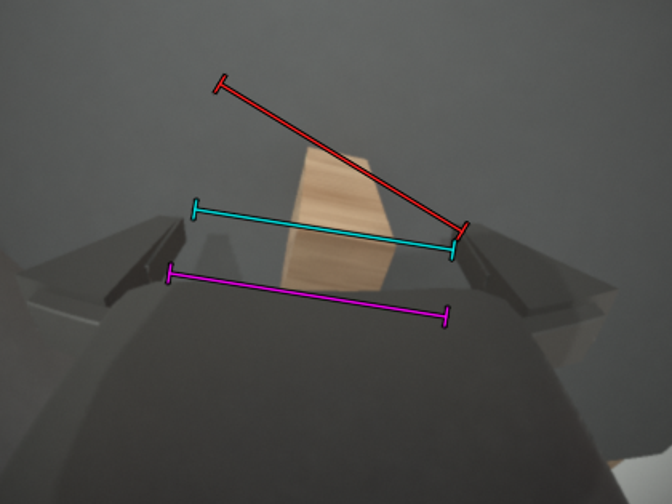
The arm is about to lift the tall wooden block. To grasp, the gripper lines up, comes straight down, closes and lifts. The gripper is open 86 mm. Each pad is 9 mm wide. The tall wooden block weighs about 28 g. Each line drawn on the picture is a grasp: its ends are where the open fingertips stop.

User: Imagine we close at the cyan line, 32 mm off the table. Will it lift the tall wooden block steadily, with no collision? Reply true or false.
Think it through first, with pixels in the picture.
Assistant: Open fingertips: (194, 209) and (453, 250)
Way in: clear.
The fingers overlap it by 31 mm from their tips.
Width at the pads: 22 mm
Once gripped, the pads press on it head-on.
Weight: about 28 g
Center of mass: (329, 231), 1 mm horizontally from the middle of where it's gripped
The pads can hold that.
Answer: true
